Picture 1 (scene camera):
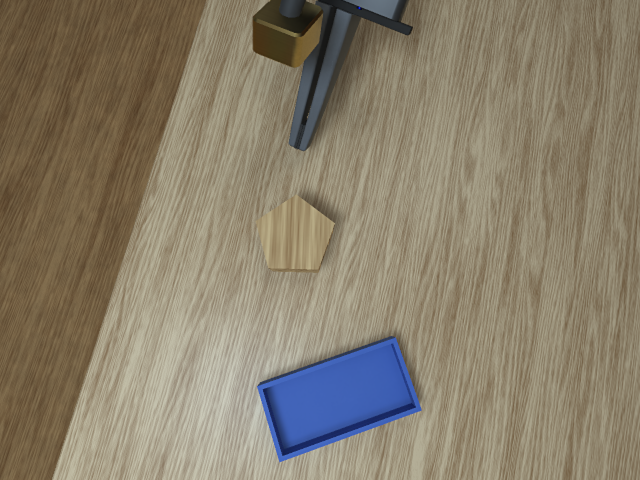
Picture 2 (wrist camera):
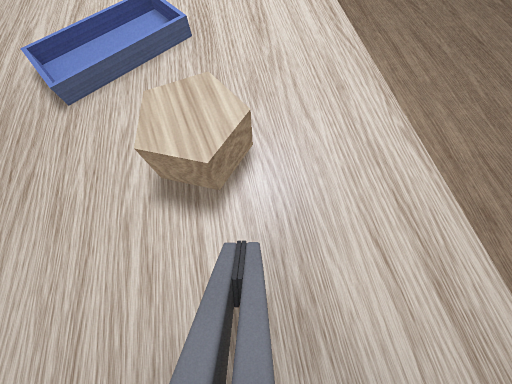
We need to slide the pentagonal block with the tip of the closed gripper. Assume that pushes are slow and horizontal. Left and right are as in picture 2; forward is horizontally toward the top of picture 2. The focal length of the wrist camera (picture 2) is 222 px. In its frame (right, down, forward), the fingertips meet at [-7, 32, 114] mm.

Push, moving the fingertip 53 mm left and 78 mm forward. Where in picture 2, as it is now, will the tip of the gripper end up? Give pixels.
[165, 132]

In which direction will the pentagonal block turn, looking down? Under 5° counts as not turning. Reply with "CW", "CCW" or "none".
CW

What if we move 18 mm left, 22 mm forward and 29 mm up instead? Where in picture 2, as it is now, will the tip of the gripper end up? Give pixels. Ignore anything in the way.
[197, 191]

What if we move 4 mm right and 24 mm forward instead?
[251, 209]

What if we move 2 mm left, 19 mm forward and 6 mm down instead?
[241, 221]

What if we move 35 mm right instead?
[311, 253]

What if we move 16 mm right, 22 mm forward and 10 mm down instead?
[271, 218]

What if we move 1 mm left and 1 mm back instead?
[241, 255]
